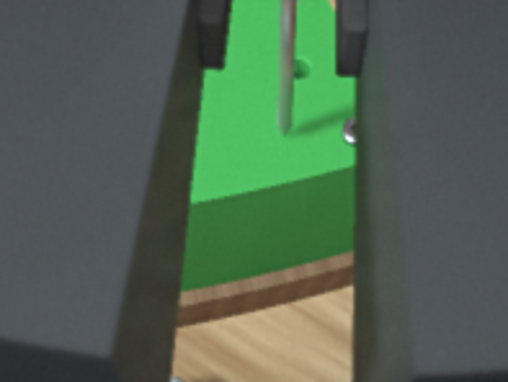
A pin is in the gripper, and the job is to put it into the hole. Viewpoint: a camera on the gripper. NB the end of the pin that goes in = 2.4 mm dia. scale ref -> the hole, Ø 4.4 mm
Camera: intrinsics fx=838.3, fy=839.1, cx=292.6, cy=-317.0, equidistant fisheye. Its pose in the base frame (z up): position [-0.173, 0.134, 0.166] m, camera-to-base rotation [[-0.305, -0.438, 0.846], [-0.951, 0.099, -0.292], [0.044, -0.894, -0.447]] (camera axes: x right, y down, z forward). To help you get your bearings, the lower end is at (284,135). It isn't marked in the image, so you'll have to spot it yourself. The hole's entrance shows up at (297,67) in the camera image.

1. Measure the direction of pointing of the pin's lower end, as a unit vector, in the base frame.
[-0.01, -0.02, -1.00]

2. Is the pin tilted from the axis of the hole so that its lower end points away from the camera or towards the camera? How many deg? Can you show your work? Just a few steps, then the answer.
Lower end at (284,135)
20 mm back along its center line: (286,61)
If it were straight, that would be at (289,62)
The difference has a component of 0.7 px away from the camera
At about 5.37 px/mm, that's 0.7 / 5.37 = 0.1 mm
Its upper end leans asin(0.1 / 20) = 0° that way
Answer: 0°

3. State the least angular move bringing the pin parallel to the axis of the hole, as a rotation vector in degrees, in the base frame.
[1, -1, 0]

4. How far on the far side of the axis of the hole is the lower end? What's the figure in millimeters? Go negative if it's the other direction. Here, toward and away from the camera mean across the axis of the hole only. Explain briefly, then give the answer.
Lower end at (284,135), hole at (297,67)
Gap along the axis ≈ 0.2 mm
Pushed straight in, it lands at (284,136)
Its miss has a component of 69.2 px towards the camera
Scale that way ≈ 4.77 px/mm
Offset = 69.2 / 4.77 = 14.5 mm
Answer: -14.5

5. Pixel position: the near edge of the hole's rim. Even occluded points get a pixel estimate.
(296,77)

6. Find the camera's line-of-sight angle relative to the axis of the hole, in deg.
37

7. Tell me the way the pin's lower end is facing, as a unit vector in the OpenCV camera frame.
[-0.02, 0.90, 0.44]
